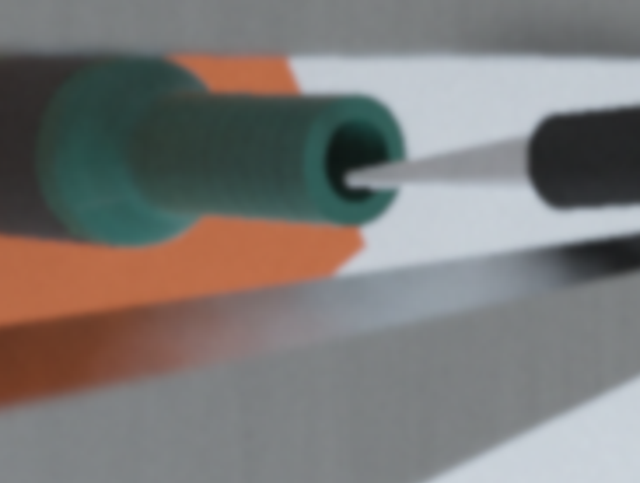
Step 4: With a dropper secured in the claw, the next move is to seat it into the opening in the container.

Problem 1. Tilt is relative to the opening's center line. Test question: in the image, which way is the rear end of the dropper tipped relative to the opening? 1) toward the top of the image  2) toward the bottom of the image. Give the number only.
1
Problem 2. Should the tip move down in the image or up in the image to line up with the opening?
up
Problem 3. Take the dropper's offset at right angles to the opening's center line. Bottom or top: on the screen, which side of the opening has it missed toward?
bottom
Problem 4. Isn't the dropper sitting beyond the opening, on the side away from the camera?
No
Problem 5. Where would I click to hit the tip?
(351, 179)
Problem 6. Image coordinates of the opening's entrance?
(357, 160)
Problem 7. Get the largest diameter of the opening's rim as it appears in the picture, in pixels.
86 px
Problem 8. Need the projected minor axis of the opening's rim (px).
65 px
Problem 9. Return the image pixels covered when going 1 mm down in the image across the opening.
8.5
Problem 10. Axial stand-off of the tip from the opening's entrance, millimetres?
2.5 mm
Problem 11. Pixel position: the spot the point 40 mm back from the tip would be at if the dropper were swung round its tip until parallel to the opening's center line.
(628, 194)
